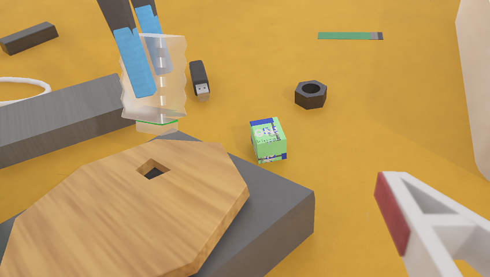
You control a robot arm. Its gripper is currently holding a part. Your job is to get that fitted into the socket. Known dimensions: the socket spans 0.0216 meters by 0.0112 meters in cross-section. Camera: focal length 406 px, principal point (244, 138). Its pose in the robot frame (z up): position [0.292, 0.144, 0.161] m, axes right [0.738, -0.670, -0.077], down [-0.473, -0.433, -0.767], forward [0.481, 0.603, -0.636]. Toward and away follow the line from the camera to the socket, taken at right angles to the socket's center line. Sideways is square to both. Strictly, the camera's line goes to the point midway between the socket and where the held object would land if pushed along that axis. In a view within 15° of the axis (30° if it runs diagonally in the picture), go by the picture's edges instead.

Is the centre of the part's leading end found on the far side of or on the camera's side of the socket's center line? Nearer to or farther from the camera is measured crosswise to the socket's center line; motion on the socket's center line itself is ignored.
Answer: far side
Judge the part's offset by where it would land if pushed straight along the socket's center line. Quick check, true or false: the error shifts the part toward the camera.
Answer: False
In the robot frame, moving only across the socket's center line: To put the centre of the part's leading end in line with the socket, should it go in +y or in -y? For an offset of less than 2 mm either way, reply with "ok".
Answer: -y
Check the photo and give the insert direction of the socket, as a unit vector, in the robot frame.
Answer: [0.00, -0.23, -0.97]
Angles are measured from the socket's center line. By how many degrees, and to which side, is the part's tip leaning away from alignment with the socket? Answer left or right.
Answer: 19 degrees, left
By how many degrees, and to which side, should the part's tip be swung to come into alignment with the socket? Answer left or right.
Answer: 19 degrees, right
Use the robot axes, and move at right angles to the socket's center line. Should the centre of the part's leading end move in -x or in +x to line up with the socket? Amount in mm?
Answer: -x, 11.3 mm
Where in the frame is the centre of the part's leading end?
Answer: (154, 131)
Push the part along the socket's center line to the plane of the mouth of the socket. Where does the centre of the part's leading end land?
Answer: (164, 155)
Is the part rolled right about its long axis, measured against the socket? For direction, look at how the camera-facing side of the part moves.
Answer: yes
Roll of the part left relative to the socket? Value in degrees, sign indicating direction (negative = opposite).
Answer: -27
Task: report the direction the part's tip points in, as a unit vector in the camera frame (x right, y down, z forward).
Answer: [-0.05, 0.95, 0.30]
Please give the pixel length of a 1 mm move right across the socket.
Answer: 2.0
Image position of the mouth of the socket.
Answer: (151, 169)
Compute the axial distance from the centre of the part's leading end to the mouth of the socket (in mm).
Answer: 15.3 mm
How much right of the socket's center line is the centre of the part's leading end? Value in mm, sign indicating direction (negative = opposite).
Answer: 8.9
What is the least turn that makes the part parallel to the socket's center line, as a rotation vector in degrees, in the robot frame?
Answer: [-1, -20, 5]
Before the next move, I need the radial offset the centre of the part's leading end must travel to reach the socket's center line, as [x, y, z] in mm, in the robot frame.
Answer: [-11.3, -5.4, 1.3]
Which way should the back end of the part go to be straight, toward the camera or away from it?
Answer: Toward the camera, by 6°.
